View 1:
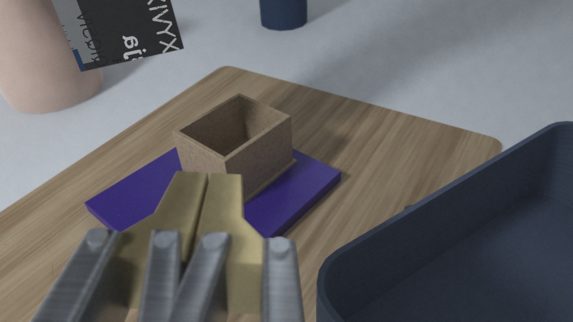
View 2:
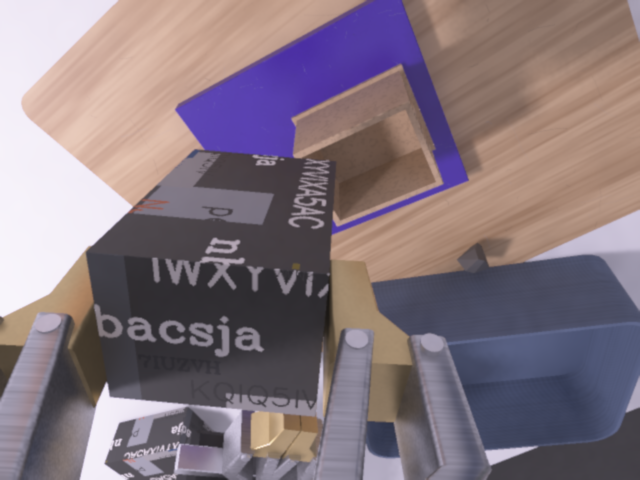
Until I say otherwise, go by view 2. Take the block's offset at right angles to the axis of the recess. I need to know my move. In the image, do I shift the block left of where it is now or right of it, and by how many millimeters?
Right of it, 42.5 mm
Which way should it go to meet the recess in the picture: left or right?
Right
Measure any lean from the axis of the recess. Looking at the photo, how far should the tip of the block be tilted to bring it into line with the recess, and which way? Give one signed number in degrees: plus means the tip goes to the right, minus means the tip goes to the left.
-2°
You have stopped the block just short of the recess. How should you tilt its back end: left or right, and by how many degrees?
Right, 2°
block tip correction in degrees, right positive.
-2
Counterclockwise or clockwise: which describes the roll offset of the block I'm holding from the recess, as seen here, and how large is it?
Clockwise, 31°.
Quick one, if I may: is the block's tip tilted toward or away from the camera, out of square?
Away
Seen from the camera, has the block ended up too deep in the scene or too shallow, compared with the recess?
Too shallow
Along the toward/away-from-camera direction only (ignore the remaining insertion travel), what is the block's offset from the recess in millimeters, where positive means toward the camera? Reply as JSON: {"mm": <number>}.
{"mm": 13.2}
